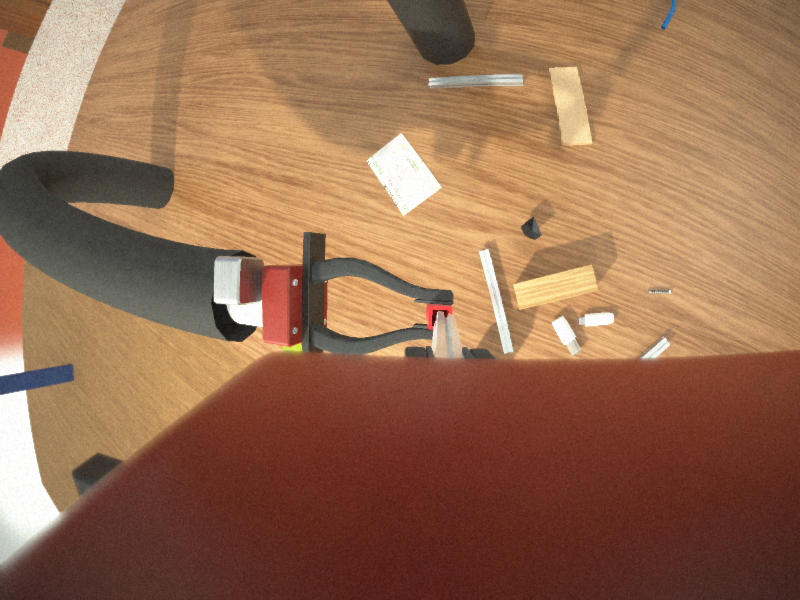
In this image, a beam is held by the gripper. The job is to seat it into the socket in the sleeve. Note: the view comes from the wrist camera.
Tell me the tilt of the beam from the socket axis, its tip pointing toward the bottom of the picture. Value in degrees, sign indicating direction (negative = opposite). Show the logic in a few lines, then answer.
Tip at [443, 320]
50 mm back along its center line: [444, 337]
If it were straight, that would be at [451, 338]
The difference has a component of 0.7 px toward the top of the picture
At about 2.06 px/mm, that's 0.7 / 2.06 = 0.3 mm
Its rear end leans asin(0.3 / 50) = 0° that way
=> 0

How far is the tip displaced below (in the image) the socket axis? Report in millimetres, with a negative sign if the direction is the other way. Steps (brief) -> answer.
Tip at [443, 320], socket at [440, 318]
Gap along the axis ≈ 8.4 mm
Pushed straight in, it lands at [442, 318]
Its miss has a component of 0.2 px toward the bottom of the picture
Scale that way ≈ 1.58 px/mm
Offset = 0.2 / 1.58 = 0.1 mm
=> 0.1

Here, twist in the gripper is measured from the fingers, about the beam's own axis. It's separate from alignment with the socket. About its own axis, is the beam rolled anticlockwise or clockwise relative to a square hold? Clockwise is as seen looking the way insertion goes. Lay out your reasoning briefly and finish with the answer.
Across its tip, its midline runs from [435, 318] to [451, 322]
Square in the fingers, that would run from [435, 320] to [452, 321]
So it's rolled about 12° clockwise
=> clockwise

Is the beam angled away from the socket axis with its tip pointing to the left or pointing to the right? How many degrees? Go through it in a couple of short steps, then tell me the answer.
Tip at [443, 320]
50 mm back along its center line: [444, 337]
If it were straight, that would be at [451, 338]
The difference has a component of 7.1 px to the left
At about 2.1 px/mm, that's 7.1 / 2.1 = 3.4 mm
Its rear end leans asin(3.4 / 50) = 4° that way, so its tip points to the right
=> 4° right

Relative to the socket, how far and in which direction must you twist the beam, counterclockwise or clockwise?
Twist it 12° counterclockwise.

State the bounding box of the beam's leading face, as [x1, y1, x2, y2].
[433, 310, 454, 330]

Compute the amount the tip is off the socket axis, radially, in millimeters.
1.6
